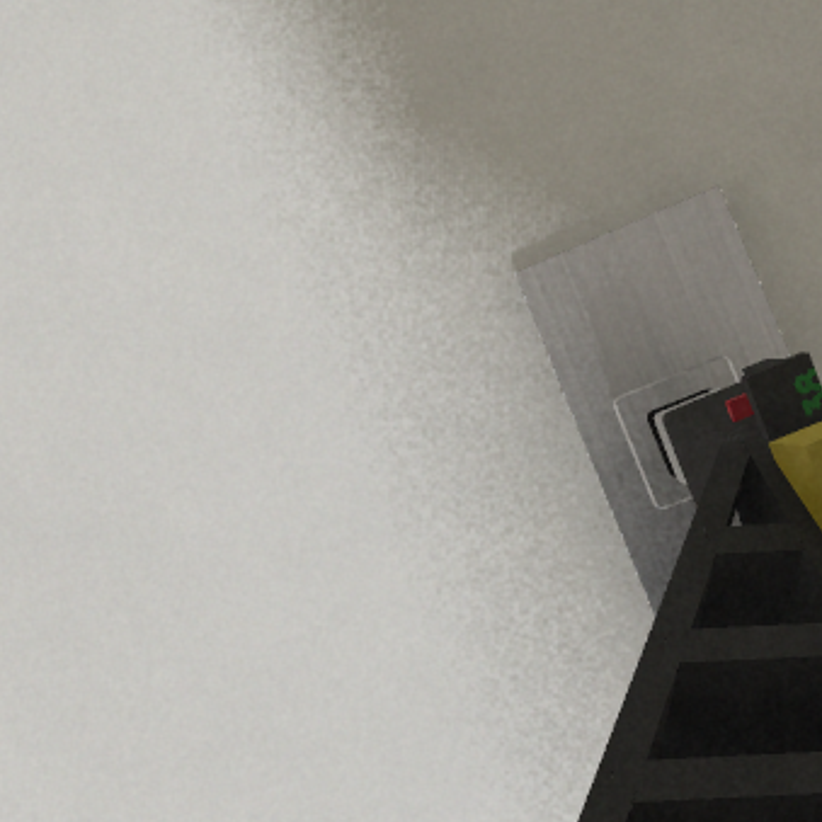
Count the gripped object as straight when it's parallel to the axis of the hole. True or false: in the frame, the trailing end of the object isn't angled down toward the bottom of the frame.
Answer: False
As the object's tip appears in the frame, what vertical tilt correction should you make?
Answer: Tip tilted down
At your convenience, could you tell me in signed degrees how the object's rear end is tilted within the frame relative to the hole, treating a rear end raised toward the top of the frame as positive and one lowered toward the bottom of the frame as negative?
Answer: -4°
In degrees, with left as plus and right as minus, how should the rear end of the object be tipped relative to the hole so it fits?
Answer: +13°
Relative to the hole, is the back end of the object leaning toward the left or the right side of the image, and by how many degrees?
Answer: Toward the right side, 13 degrees
